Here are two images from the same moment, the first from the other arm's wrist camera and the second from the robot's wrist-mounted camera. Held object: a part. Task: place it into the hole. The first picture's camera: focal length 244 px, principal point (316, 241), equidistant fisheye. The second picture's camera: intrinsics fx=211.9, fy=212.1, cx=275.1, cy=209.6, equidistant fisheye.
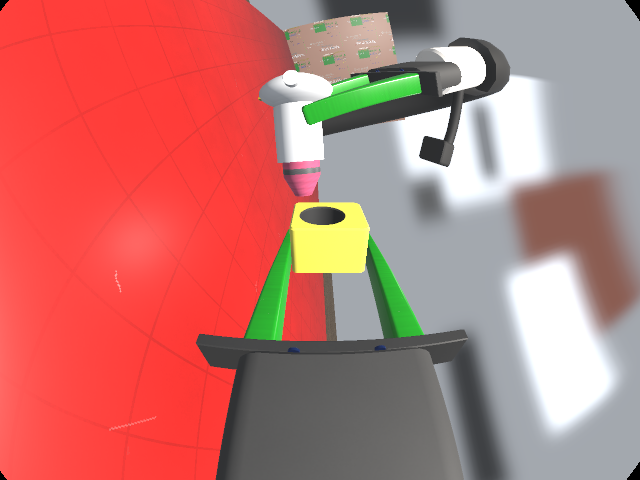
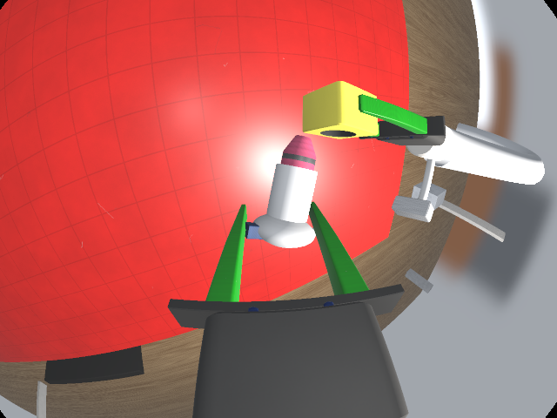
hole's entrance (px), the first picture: (322, 214)
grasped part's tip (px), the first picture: (303, 194)
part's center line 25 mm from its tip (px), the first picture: (301, 162)
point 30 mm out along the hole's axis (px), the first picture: (323, 171)
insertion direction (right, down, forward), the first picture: [0.00, 0.87, 0.50]
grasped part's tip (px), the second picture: (303, 137)
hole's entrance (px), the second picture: (338, 133)
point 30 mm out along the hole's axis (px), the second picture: (337, 168)
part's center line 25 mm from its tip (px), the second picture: (297, 166)
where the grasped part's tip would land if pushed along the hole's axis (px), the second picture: (303, 131)
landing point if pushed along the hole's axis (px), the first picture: (303, 201)
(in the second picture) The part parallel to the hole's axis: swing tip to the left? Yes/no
yes
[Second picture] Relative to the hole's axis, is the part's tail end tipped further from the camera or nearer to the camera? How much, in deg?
2.7° nearer
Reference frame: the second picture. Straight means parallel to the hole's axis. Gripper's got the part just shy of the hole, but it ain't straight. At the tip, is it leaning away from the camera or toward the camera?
Away
